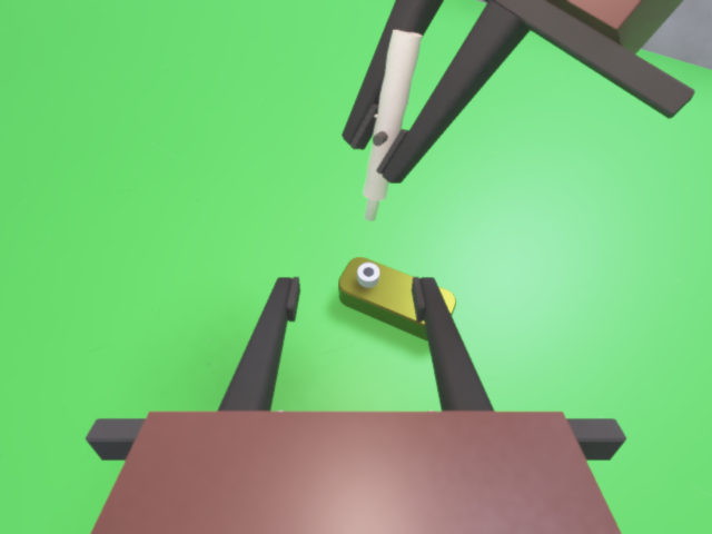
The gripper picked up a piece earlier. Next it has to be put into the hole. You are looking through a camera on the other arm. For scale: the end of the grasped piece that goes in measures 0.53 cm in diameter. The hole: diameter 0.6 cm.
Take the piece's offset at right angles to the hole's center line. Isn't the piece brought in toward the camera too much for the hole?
No
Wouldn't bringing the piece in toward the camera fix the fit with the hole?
Yes
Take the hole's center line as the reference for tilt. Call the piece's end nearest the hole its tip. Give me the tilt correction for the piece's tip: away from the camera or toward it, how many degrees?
Away from the camera, 17.7°
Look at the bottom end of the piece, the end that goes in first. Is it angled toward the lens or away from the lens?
toward
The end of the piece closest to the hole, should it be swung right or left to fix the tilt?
It should be swung right.
